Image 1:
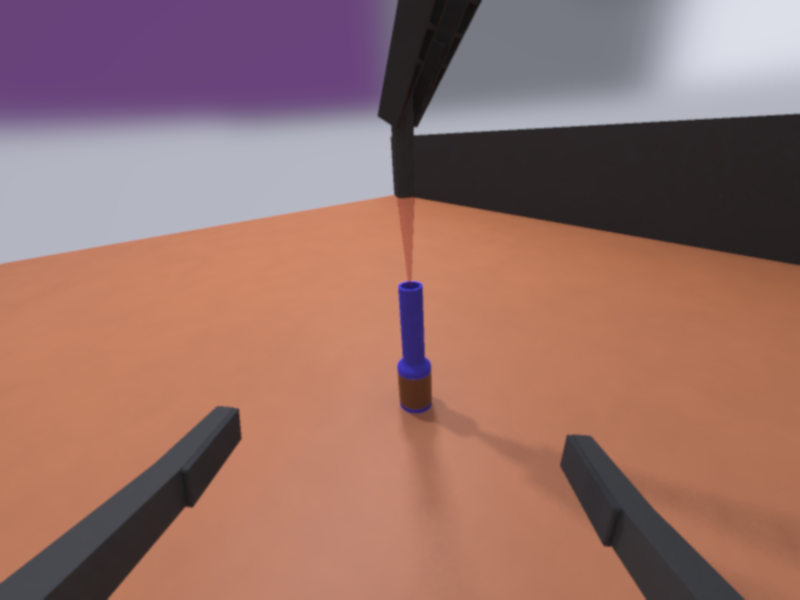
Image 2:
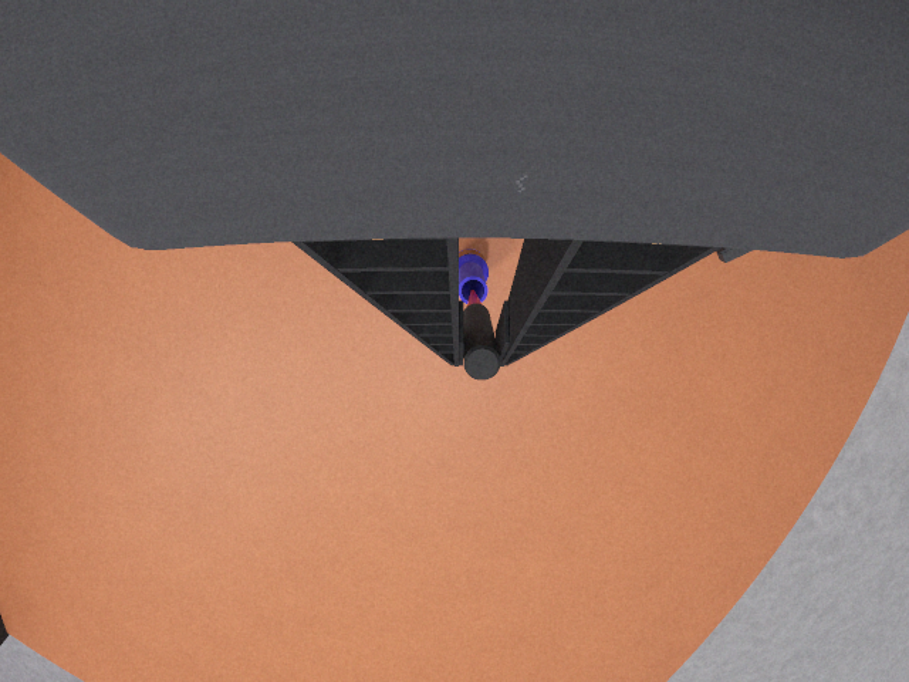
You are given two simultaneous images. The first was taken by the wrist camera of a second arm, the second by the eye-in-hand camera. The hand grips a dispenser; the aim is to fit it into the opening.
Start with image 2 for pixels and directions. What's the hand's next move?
It's lined up and straight, so slide it straight in.
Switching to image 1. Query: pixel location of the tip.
[409, 285]
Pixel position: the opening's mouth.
[410, 285]
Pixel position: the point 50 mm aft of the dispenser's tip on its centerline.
[406, 205]
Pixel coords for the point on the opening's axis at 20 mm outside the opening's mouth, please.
[408, 255]
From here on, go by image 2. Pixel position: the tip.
[472, 291]
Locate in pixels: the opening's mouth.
[473, 290]
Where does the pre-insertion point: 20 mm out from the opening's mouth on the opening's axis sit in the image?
[474, 298]
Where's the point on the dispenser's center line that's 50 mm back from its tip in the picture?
[475, 313]
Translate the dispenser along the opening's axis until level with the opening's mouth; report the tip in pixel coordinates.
[472, 291]
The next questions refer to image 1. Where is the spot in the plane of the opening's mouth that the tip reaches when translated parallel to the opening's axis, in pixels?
[409, 285]
